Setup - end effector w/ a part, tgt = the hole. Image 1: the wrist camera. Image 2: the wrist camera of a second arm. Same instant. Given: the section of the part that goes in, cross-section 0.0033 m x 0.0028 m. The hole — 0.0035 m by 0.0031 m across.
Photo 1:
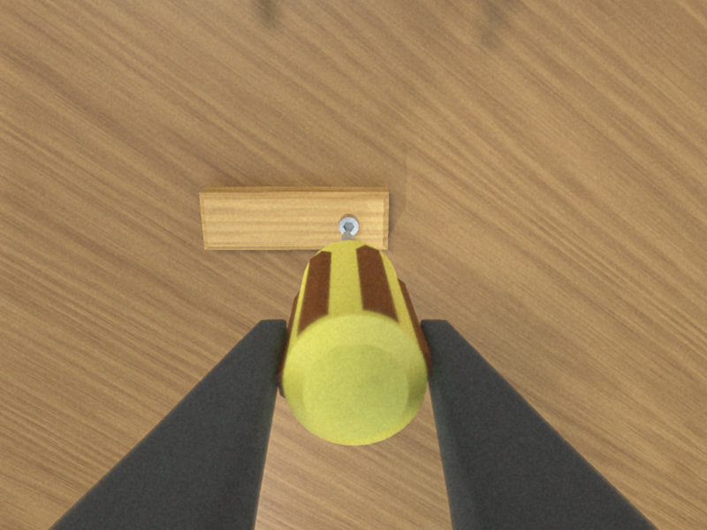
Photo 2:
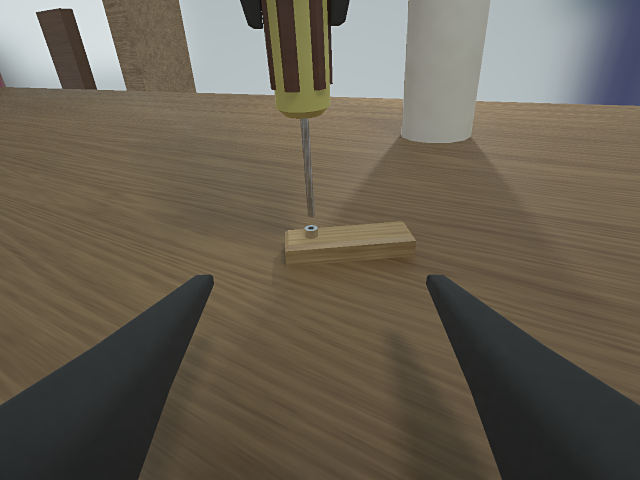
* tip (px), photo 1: (347, 235)
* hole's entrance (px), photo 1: (348, 226)
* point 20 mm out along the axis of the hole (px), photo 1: (348, 248)
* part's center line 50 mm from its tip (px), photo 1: (350, 288)
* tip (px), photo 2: (311, 216)
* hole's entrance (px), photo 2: (311, 228)
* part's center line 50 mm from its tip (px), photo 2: (303, 101)
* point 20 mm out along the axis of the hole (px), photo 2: (308, 186)
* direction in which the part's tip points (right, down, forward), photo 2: [0.05, 0.84, 0.54]
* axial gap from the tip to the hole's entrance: 5.3 mm
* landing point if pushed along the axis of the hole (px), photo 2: (312, 226)
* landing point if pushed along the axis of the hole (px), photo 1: (347, 230)

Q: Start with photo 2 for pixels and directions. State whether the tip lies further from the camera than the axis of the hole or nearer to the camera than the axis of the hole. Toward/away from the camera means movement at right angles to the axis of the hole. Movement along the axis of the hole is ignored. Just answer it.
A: further

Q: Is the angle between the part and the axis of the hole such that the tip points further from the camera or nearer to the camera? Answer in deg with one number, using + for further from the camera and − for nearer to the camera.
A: 4.6

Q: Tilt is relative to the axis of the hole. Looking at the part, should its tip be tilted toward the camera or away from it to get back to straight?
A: toward
